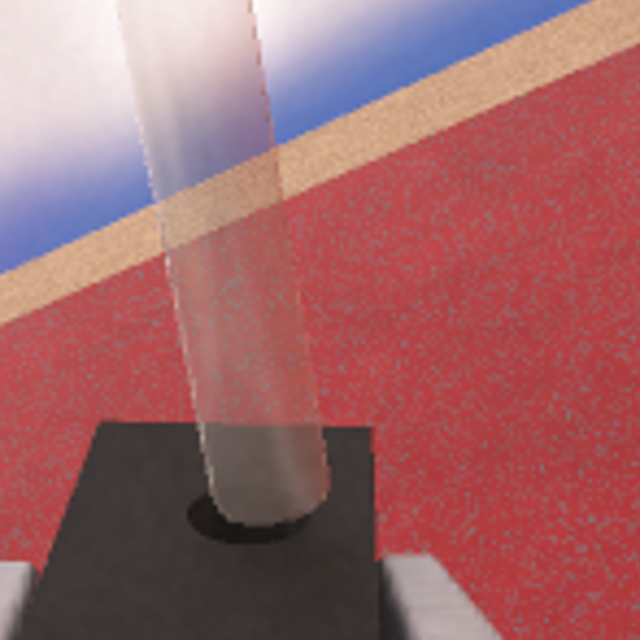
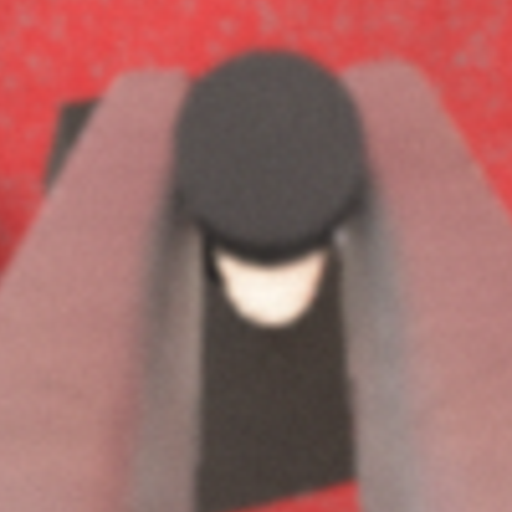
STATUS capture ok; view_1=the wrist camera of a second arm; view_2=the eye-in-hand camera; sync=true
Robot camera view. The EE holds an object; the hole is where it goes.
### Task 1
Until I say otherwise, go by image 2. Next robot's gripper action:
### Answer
Tilt the object's back end 9° right, pivoting on its tip. Move the object 3 mm left and 4 mm up in the image. Then push it straight in.
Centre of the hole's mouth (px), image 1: [249, 513]
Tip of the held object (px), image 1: [273, 499]
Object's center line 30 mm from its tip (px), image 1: [196, 72]
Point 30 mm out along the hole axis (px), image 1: [246, 112]
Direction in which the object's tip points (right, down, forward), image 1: [0.17, 0.92, 0.34]
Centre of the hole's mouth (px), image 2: [235, 237]
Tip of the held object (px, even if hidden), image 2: [271, 276]
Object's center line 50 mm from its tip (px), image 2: [270, 204]
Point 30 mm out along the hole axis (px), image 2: [289, 191]
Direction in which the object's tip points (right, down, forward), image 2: [-0.05, 0.33, 0.94]
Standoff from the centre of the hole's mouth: 4 mm
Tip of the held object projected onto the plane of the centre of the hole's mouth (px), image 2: [265, 280]
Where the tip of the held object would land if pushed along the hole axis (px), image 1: [273, 545]
